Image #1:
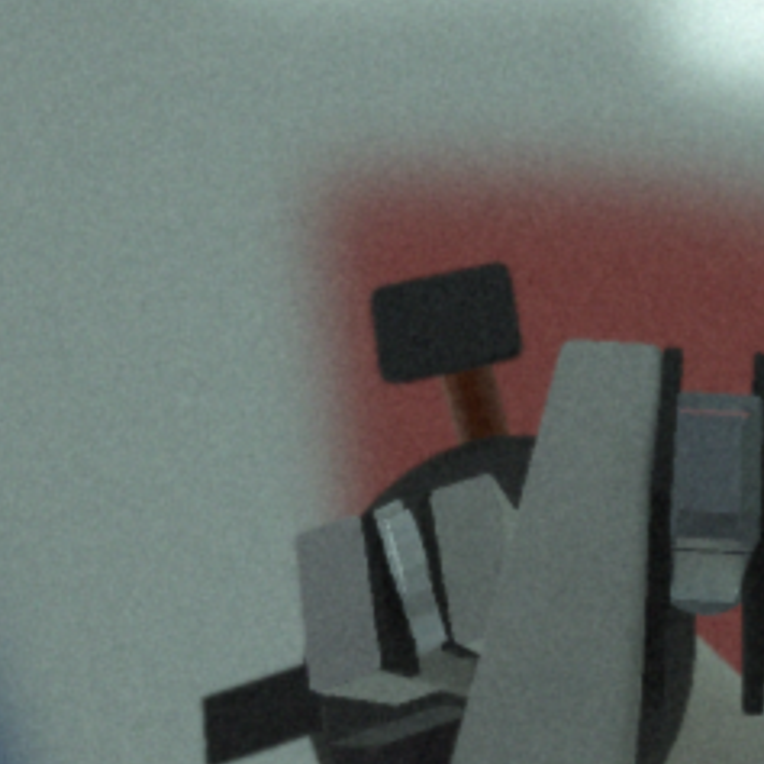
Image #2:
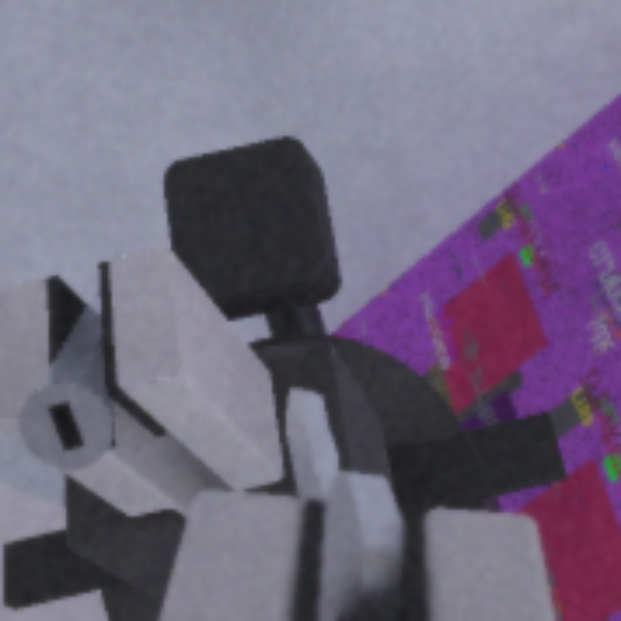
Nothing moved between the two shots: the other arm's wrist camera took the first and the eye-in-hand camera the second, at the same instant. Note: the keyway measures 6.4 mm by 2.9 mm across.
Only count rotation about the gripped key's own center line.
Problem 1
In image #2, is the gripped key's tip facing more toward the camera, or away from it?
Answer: away
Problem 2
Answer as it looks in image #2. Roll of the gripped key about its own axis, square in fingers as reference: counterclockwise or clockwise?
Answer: clockwise
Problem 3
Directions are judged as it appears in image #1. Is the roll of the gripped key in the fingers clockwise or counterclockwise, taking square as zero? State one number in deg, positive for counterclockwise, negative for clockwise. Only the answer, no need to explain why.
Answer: 9
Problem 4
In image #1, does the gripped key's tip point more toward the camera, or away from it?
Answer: toward
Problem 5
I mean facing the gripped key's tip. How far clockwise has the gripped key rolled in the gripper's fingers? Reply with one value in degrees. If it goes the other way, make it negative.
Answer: -9
